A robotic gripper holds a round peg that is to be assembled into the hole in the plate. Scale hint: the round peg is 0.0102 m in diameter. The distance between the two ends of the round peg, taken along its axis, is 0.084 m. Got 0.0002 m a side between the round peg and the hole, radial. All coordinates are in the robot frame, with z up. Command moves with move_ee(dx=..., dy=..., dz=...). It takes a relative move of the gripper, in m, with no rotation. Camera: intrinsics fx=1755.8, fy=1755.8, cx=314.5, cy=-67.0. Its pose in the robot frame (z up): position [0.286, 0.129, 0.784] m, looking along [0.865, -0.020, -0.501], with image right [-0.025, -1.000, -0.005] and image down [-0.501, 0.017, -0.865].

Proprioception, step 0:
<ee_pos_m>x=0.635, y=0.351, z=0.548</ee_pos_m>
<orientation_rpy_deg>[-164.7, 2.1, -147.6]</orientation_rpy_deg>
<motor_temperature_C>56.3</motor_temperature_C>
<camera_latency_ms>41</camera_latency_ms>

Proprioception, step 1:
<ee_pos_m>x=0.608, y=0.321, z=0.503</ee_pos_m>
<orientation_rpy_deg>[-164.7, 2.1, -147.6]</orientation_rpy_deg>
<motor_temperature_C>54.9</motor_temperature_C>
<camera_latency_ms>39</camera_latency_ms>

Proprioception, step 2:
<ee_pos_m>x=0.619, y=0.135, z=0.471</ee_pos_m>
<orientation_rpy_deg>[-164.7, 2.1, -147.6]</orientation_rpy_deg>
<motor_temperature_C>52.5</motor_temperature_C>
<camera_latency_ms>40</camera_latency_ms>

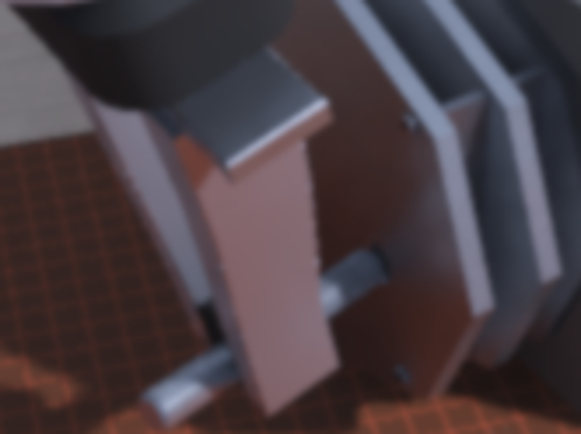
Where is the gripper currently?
x=0.619, y=0.135, z=0.471

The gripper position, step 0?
x=0.635, y=0.351, z=0.548
